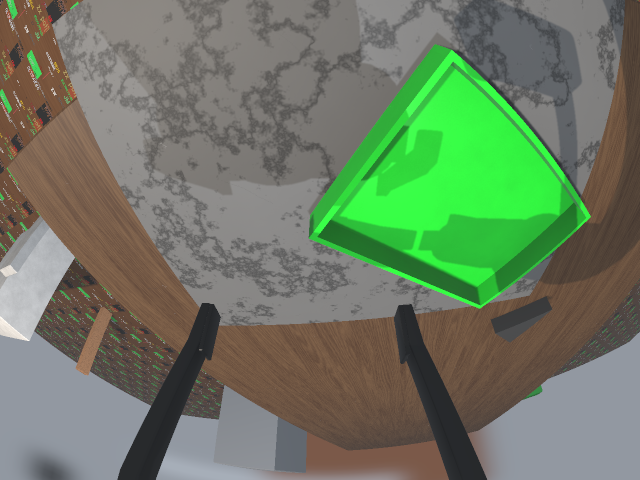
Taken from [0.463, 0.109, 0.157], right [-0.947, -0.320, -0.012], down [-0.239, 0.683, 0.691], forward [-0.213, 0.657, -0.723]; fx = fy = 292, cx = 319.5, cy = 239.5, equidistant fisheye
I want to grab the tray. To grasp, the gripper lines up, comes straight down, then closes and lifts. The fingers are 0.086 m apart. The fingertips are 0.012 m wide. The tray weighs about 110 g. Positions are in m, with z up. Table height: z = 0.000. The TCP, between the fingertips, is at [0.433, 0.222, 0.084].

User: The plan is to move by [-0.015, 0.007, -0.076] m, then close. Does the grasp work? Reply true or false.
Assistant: true

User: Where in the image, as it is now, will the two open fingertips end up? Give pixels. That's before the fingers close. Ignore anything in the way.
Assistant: [265, 225] and [391, 224]

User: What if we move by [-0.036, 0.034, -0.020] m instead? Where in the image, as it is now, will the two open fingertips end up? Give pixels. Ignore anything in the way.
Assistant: [277, 322] and [412, 320]

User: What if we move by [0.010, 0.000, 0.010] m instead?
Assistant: [192, 322] and [378, 327]

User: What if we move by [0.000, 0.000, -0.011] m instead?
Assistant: [222, 292] and [392, 292]

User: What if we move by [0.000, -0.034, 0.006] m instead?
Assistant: [218, 279] and [440, 278]

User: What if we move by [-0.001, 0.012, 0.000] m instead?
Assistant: [219, 322] and [385, 324]

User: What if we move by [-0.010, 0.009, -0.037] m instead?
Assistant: [247, 270] and [393, 270]

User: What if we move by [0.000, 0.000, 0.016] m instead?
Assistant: [211, 338] and [400, 340]

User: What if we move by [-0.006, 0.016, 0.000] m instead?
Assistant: [227, 327] and [389, 329]
